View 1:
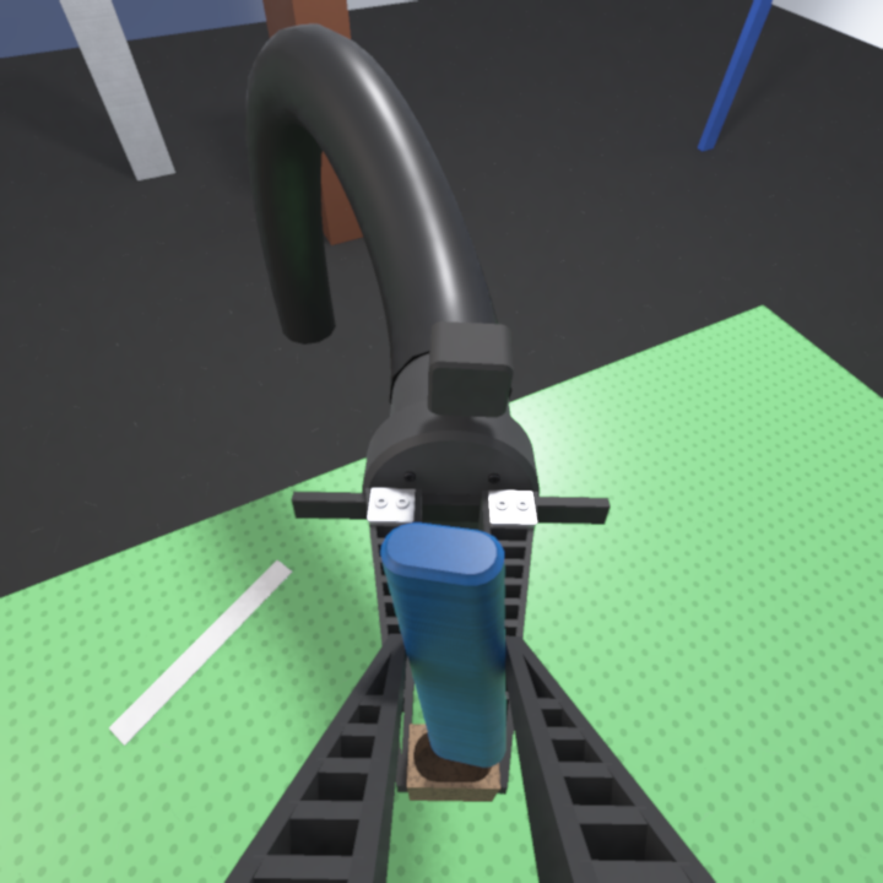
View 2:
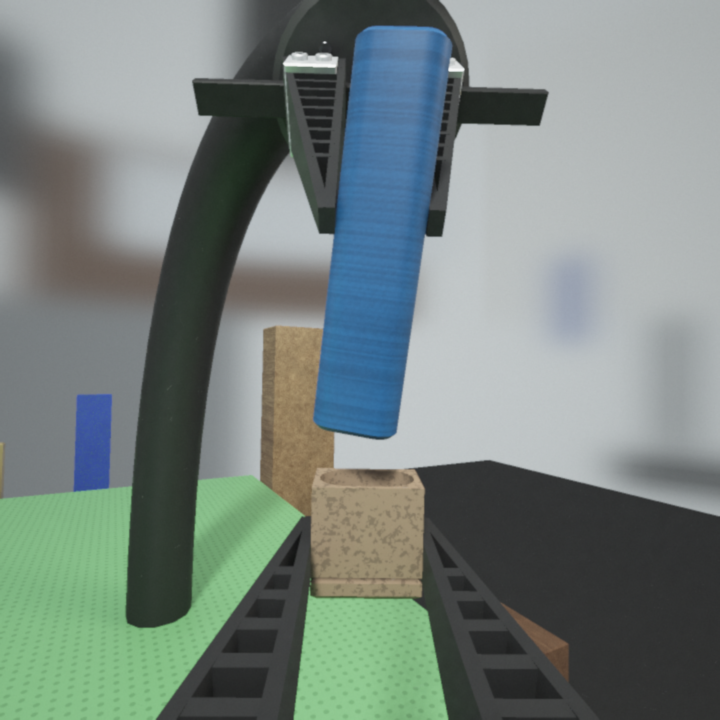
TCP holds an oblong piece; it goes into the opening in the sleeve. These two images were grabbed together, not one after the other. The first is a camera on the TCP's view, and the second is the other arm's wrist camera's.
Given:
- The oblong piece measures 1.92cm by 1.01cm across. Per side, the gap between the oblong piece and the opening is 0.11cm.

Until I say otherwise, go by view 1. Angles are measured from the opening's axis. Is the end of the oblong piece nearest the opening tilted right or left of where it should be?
right
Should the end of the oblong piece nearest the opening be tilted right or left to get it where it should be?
left
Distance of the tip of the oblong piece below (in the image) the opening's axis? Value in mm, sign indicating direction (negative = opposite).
-0.8
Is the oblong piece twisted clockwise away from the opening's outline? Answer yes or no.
Yes
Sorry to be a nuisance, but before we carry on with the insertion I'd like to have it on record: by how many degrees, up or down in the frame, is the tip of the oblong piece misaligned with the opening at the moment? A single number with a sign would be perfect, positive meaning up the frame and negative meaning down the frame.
-7°
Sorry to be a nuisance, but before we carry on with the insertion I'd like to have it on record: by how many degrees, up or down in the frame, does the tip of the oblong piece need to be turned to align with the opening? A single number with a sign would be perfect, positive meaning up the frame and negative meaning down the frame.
+7°
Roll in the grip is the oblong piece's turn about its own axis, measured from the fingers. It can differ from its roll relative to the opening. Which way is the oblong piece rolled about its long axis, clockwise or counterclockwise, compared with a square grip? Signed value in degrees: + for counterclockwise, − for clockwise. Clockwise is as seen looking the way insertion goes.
-12
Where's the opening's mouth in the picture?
(453, 755)
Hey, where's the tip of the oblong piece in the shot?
(467, 742)
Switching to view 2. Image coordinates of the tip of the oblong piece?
(354, 430)
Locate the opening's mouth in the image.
(367, 477)
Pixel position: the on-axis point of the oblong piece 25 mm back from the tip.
(368, 320)
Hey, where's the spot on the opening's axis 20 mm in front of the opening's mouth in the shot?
(368, 390)
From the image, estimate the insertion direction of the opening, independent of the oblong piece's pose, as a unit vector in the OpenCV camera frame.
[-0.02, 1.00, 0.04]
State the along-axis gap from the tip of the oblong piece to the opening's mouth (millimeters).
11.0
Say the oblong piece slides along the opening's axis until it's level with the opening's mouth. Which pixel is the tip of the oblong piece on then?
(353, 478)
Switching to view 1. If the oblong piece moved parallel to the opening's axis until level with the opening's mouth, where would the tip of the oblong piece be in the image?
(465, 752)
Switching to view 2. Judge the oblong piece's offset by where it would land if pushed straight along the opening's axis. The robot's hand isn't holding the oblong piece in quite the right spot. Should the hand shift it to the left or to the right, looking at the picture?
It should shift it to the right.
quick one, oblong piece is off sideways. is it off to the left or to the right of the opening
to the left
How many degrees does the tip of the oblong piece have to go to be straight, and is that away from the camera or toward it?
7°, toward the camera
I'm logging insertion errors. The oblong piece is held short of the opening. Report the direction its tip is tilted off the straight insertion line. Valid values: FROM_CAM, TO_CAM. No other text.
FROM_CAM
